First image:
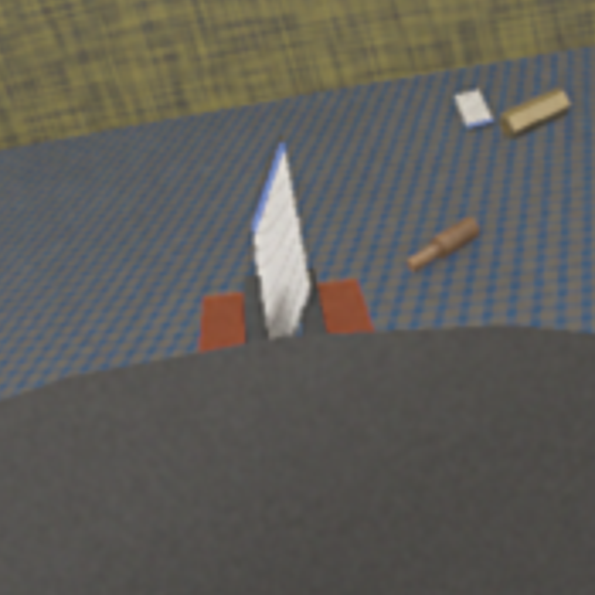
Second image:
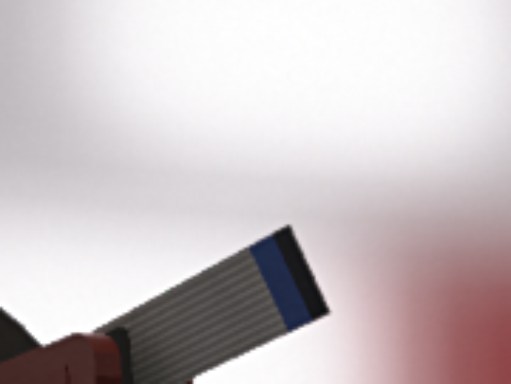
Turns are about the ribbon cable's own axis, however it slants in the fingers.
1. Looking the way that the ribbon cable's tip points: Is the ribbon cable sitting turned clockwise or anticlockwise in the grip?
clockwise
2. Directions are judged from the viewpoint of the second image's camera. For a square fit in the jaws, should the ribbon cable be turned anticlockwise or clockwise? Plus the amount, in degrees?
24° clockwise
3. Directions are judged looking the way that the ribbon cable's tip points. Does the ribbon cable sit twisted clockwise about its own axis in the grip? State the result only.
yes
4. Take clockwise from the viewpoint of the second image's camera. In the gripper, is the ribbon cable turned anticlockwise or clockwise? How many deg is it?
24° anticlockwise
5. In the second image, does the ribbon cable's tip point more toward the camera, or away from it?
toward
